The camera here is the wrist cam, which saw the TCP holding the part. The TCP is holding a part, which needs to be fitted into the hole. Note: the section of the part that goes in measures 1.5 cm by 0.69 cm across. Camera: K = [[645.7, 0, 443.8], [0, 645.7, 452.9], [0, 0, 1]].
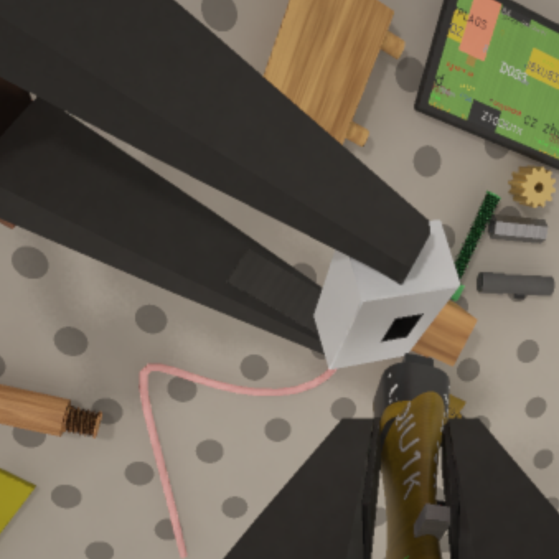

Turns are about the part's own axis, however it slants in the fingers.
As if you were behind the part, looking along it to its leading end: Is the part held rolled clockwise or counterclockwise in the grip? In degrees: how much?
Clockwise, 15 degrees
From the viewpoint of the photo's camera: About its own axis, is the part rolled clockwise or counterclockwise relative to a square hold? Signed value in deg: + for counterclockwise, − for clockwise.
-15
